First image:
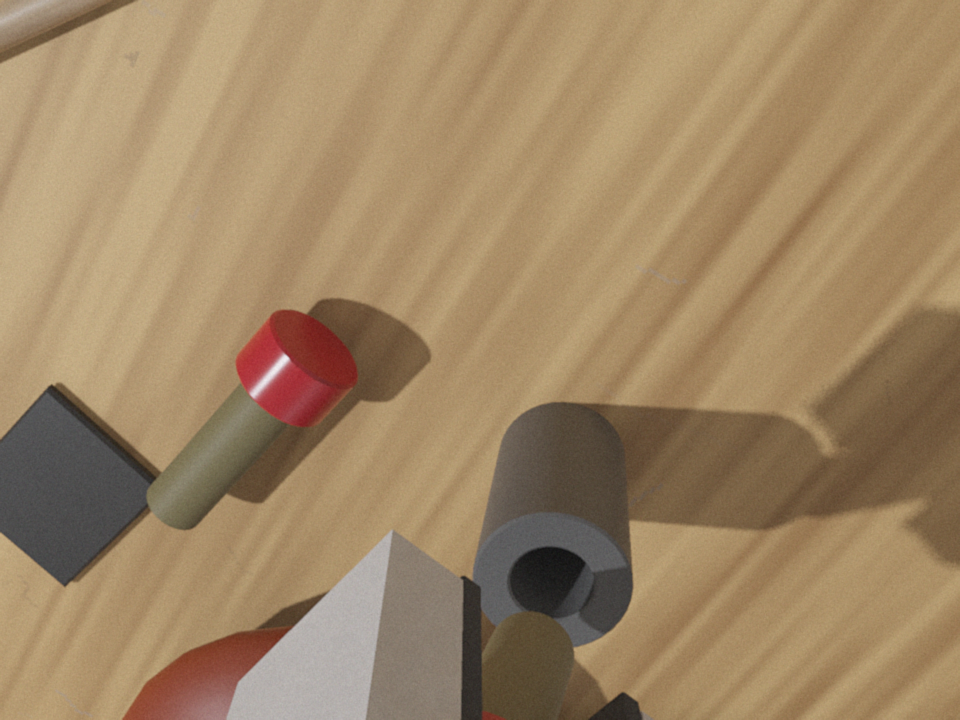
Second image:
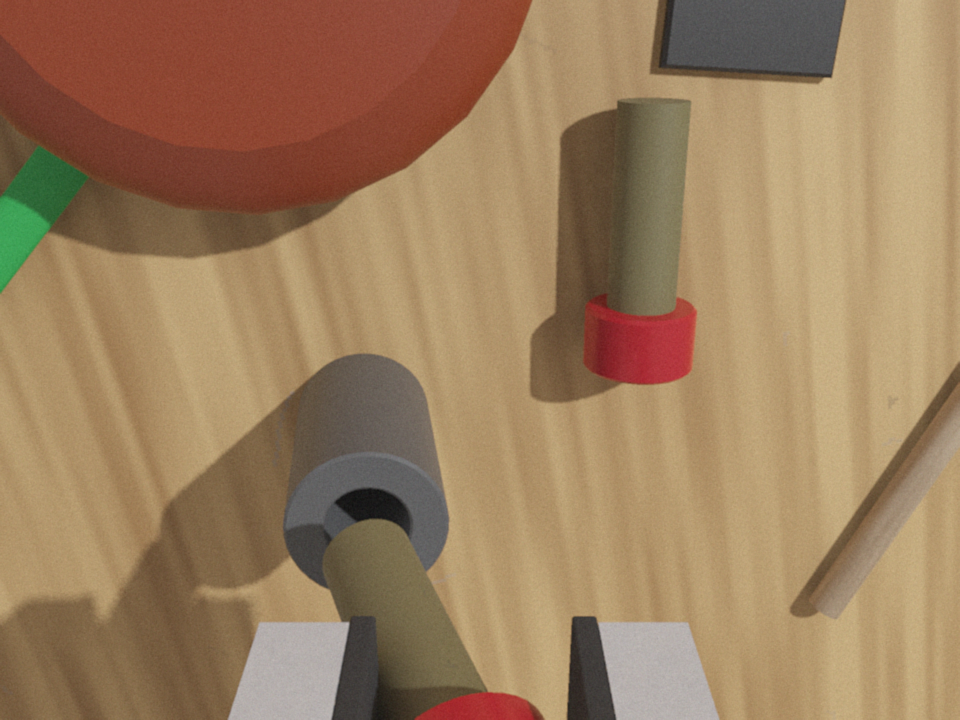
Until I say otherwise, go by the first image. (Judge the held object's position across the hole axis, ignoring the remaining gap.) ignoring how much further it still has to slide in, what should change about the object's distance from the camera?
make it closer
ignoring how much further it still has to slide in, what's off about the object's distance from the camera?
it's too far
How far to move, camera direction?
2.2 mm toward the camera.
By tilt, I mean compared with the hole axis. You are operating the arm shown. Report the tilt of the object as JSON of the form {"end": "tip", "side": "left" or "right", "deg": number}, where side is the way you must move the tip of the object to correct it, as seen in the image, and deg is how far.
{"end": "tip", "side": "left", "deg": 7}
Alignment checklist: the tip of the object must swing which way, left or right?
left
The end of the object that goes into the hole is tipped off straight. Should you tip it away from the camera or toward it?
toward
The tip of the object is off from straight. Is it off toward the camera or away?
away
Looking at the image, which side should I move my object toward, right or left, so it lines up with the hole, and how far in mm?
Right, 1.7 mm
